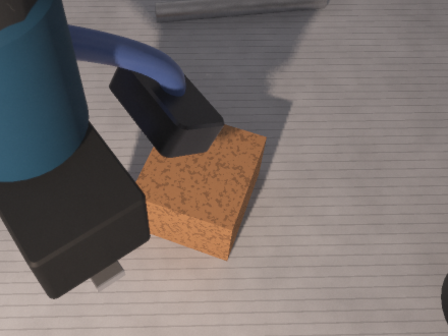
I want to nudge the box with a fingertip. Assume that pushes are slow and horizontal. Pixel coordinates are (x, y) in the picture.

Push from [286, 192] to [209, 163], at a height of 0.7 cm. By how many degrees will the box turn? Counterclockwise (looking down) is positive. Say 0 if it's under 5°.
39
